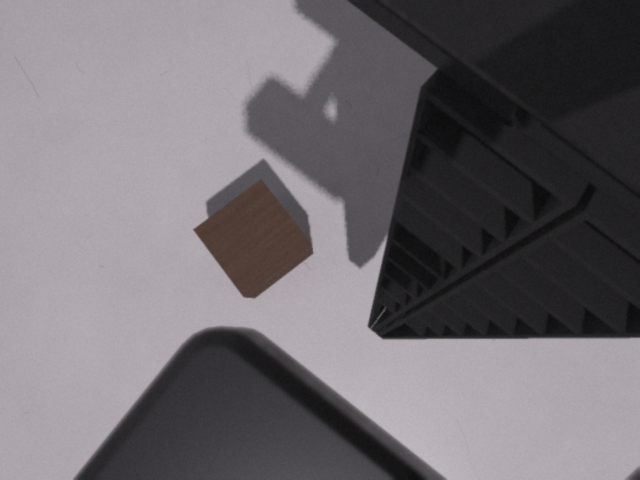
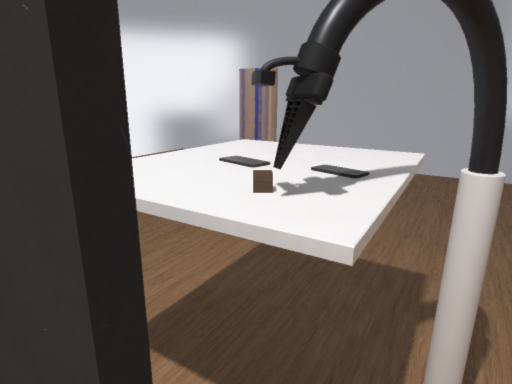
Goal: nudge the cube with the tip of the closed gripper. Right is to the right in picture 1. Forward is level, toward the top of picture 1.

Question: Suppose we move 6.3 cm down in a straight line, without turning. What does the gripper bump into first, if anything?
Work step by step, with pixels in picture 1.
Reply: Path of the gripper's tip: (383, 321) to (368, 317)
Height above the table: 6.0 cm to -0.3 cm
After 5.8 cm, a finger hits the table at (375, 307).
Answer: The table
